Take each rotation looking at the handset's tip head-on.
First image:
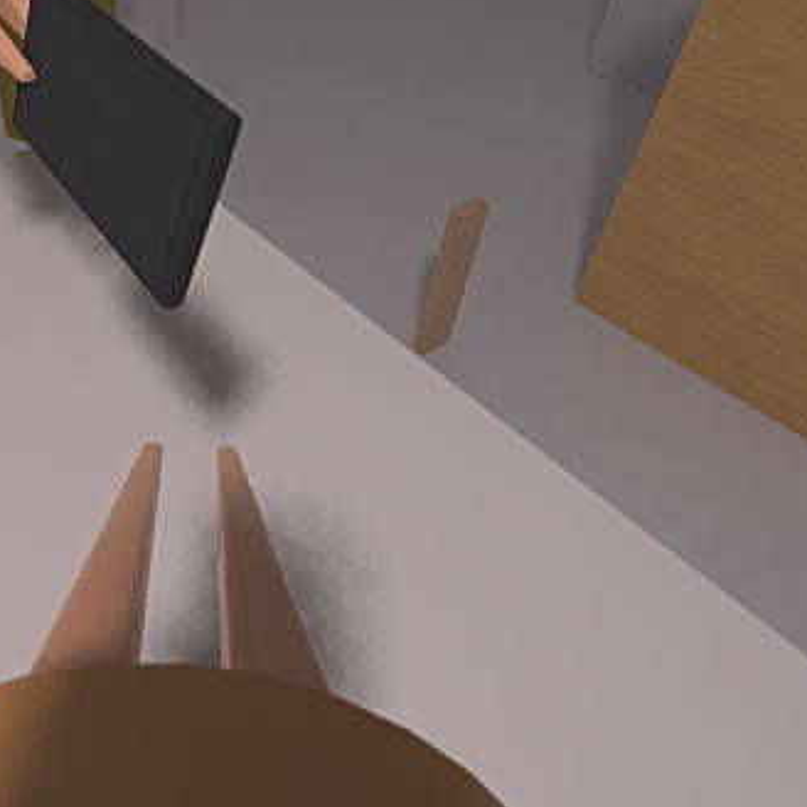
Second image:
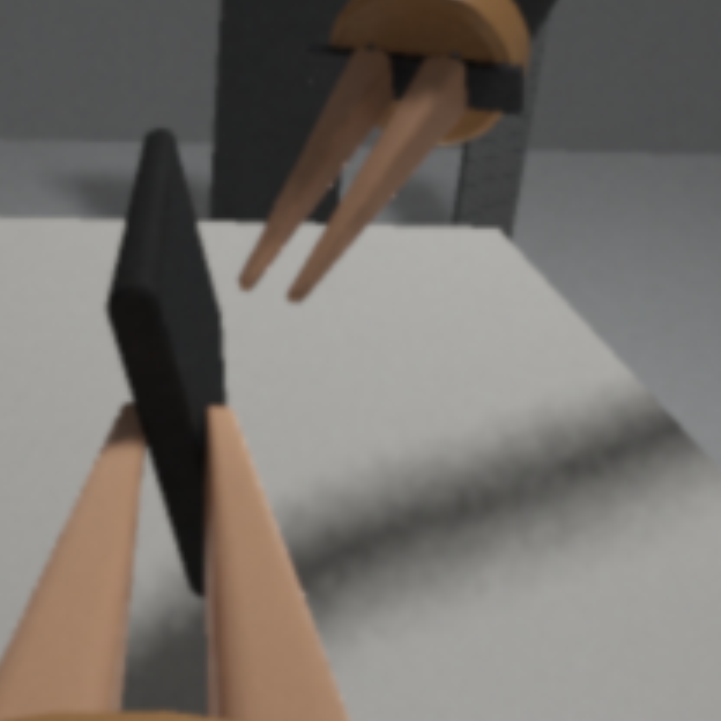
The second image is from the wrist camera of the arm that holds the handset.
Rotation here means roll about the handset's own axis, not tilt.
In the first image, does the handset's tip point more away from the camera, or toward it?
toward
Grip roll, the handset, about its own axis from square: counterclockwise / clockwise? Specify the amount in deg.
clockwise, 16.8°
